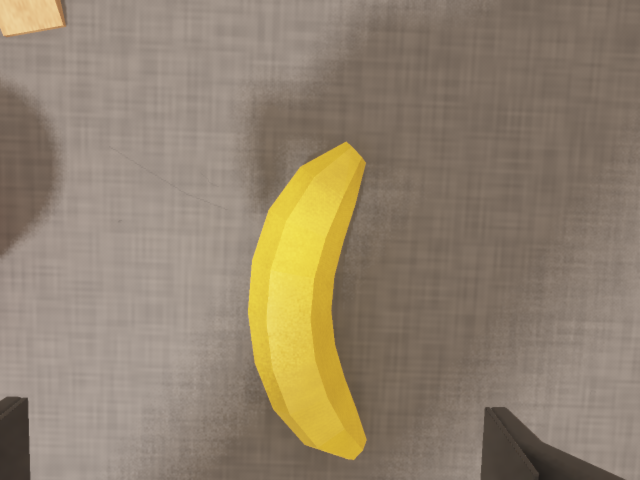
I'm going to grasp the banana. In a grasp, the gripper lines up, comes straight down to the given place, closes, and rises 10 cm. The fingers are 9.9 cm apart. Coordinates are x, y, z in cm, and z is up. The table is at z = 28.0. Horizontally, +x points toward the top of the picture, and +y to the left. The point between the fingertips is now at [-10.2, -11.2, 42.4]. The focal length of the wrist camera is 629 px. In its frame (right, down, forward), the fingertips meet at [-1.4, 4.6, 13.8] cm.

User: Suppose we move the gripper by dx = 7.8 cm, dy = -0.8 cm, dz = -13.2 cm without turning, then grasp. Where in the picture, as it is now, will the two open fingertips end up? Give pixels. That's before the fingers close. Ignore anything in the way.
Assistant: [181, 122] and [420, 129]

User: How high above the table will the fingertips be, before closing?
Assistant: 1.2 cm

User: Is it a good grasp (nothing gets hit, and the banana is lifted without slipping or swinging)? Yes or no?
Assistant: No
